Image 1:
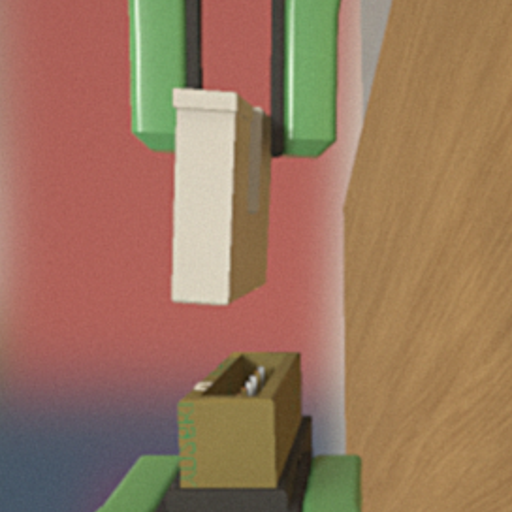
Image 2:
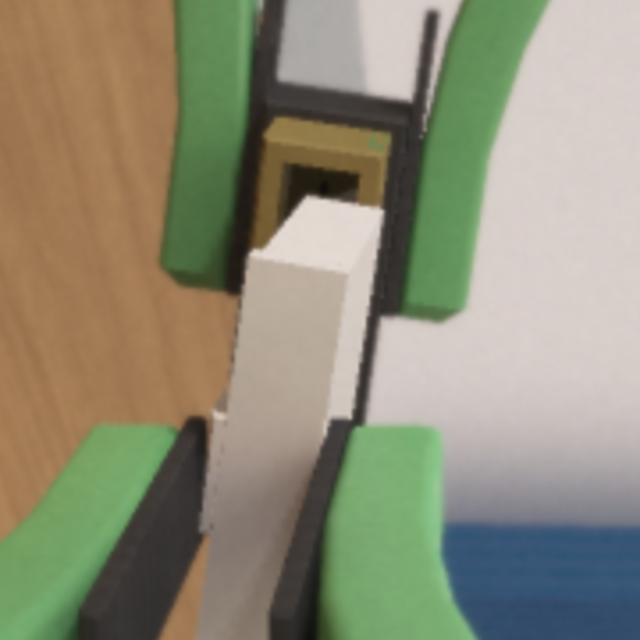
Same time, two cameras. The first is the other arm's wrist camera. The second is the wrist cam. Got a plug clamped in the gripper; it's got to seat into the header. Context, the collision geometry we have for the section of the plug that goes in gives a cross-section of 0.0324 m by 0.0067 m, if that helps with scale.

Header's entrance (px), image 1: (248, 372)
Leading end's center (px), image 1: (225, 292)
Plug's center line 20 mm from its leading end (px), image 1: (230, 144)
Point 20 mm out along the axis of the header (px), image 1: (244, 228)
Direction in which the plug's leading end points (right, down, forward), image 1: [-0.07, 0.99, 0.16]
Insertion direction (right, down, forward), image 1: [0.00, 0.99, 0.16]
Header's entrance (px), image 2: (299, 335)
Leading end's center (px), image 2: (319, 378)
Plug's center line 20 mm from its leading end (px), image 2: (278, 462)
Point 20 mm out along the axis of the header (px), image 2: (275, 408)
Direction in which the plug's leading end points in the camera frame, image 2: [0.03, -0.22, 0.97]
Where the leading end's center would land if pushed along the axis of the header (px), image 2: (329, 339)
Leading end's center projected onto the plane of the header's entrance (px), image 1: (228, 372)

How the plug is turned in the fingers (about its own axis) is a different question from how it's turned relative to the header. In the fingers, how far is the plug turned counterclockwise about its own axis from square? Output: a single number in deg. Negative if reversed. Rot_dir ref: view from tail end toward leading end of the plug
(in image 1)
-9

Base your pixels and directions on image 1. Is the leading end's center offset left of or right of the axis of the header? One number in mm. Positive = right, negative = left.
-3

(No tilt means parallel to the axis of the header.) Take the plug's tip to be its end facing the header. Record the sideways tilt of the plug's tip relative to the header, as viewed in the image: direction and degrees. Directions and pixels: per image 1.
Left, 4°

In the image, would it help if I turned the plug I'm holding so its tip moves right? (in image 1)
Yes

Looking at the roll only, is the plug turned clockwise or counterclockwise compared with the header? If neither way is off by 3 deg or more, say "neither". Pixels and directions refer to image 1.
neither
